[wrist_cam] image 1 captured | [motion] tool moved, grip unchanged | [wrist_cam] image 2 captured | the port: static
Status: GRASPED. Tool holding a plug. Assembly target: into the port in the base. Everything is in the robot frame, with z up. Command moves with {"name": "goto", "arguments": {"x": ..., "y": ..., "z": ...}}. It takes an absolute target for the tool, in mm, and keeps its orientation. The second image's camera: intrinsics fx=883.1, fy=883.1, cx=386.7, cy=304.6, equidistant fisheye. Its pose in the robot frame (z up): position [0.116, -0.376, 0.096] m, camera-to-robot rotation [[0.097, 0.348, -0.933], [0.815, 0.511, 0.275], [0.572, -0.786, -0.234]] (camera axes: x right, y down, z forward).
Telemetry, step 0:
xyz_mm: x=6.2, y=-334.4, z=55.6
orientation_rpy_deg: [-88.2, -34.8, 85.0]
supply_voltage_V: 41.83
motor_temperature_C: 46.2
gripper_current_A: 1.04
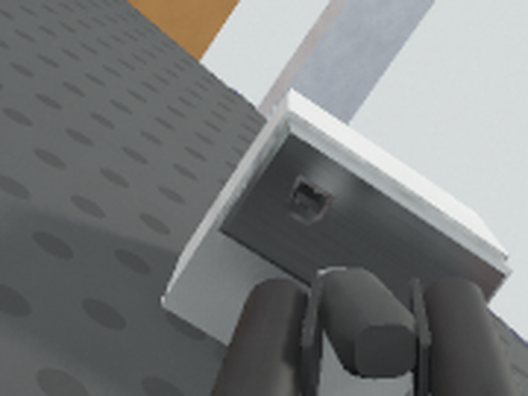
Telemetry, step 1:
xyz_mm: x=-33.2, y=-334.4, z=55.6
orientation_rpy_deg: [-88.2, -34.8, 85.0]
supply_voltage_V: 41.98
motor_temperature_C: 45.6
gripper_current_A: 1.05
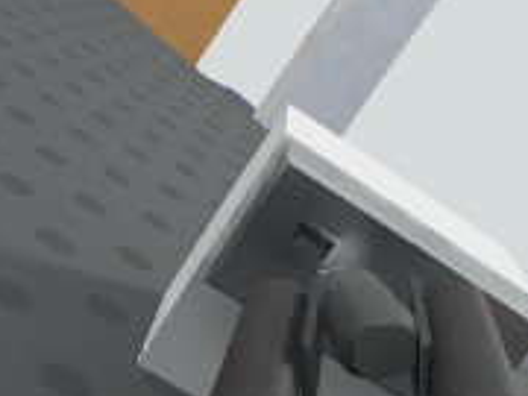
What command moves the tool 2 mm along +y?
{"name": "goto", "arguments": {"x": -33.2, "y": -332.4, "z": 55.6}}
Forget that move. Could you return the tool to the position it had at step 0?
{"name": "goto", "arguments": {"x": 6.2, "y": -334.4, "z": 55.6}}
